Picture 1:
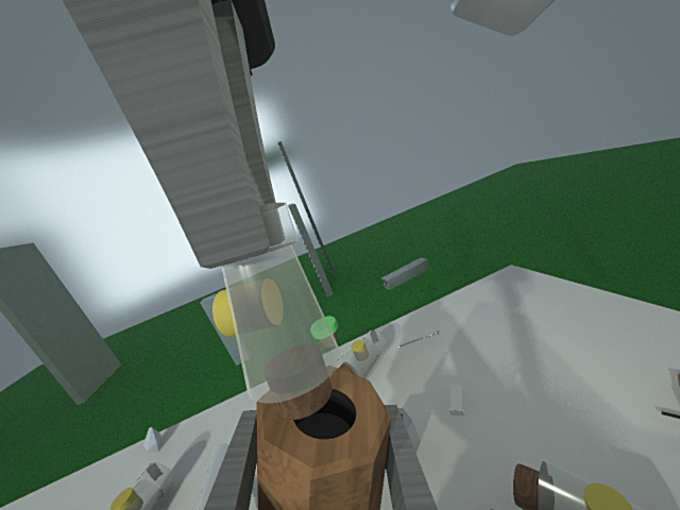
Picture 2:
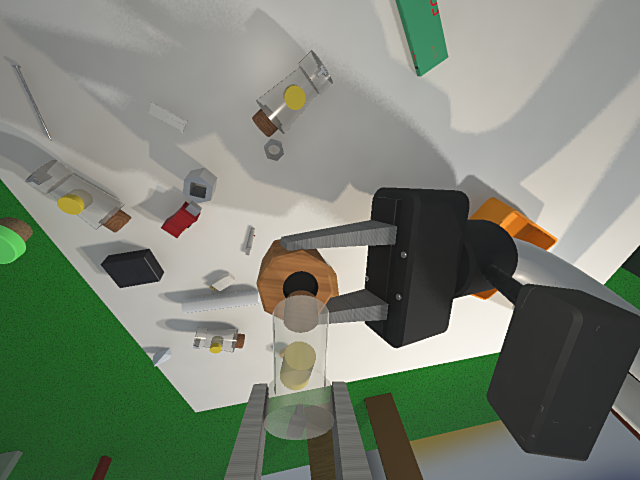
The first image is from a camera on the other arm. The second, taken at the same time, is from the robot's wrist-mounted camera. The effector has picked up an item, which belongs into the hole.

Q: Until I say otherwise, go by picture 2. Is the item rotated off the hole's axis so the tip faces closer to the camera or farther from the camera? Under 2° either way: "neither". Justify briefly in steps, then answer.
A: Tip at [301, 302]
50 mm back along its center line: [300, 383]
If it were straight, that would be at [312, 353]
The difference has a component of 30.1 px farther from the camera
At about 2.03 px/mm, that's 30.1 / 2.03 = 14.8 mm
Its rear end leans asin(14.8 / 50) = 17° that way, so its tip points closer to the camera
=> closer
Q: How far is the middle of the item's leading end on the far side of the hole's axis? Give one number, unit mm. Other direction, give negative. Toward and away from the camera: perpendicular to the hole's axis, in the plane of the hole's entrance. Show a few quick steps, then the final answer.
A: Picture 2: tip at [301, 302], hole at [300, 288]
Picture 1: tip at [305, 397], hole at [324, 410]
Let g be the gap along the axis, d the offset away from picture 2's camera, and s the offset to the right in picture 2
s ≈ -1.6 mm
In picture 2 it looks 8.2 mm out along the axis: 0.38 g + 0.93 d + 0.01 s = 8.2
In picture 1 it looks 3.6 mm out along the axis: 0.73 g - 0.19 d - 0.66 s = 3.6
Solving: g = 5.2 mm, d = 6.7 mm
=> +6.7
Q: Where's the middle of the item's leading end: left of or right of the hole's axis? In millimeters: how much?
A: left, 1.6 mm
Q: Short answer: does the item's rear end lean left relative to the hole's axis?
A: yes
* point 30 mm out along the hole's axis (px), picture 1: [328, 333]
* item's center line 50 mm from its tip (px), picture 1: [260, 261]
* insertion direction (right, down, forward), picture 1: [-0.06, 0.97, 0.22]
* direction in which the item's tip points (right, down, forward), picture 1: [0.27, 0.95, 0.14]
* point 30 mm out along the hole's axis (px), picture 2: [306, 310]
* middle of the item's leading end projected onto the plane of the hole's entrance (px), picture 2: [300, 298]
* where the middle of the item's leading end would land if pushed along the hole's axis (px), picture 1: [305, 410]
